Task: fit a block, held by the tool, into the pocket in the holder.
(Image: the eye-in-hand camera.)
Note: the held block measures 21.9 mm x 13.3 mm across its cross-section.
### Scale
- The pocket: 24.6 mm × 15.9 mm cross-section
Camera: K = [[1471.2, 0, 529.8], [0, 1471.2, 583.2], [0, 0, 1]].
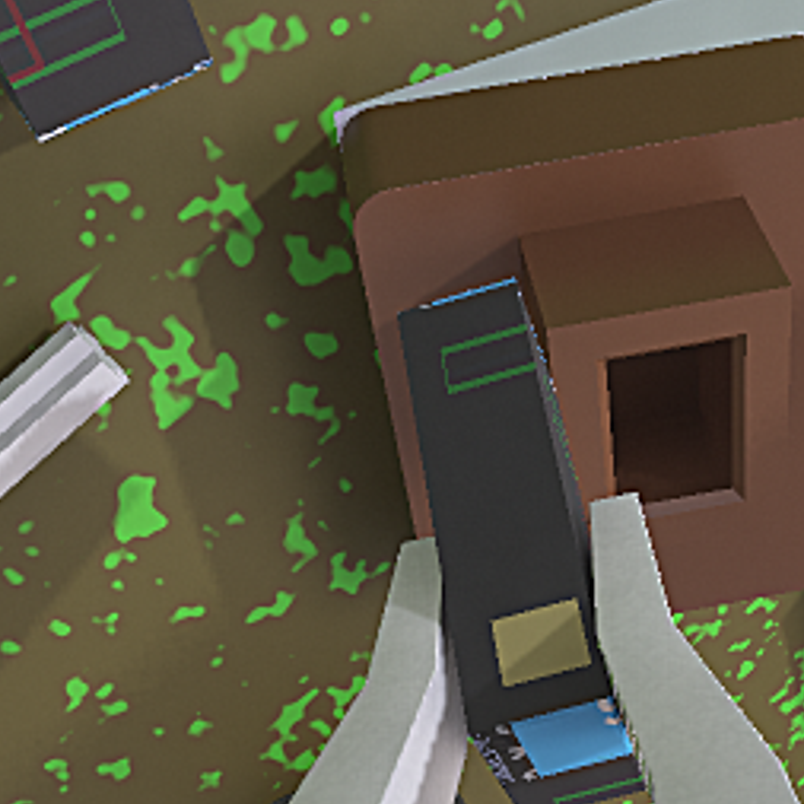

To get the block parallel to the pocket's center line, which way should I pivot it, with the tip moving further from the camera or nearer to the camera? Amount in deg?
Further, 14°
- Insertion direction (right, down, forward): [-0.16, -0.68, 0.71]

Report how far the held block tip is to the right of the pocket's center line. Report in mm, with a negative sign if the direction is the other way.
-19

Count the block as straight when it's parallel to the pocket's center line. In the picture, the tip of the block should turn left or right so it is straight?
left

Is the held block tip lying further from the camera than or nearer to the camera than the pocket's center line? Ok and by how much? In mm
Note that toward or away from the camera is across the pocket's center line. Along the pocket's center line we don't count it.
Nearer, 26 mm

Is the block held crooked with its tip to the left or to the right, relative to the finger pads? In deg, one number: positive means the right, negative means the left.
-4
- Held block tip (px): [480, 355]
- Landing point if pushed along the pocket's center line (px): [472, 323]
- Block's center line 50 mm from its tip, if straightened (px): [558, 676]
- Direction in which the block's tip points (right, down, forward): [-0.17, -0.84, 0.52]
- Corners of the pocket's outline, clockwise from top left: [607, 366], [735, 344], [735, 494], [618, 516]
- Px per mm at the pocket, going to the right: 7.9

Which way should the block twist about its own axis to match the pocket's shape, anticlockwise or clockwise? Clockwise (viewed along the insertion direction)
Clockwise
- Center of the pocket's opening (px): [674, 433]
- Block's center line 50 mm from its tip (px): [561, 750]

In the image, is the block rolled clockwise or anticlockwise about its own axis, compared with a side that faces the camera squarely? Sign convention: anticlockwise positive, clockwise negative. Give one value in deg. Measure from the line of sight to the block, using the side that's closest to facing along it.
7
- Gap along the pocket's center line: 7 mm
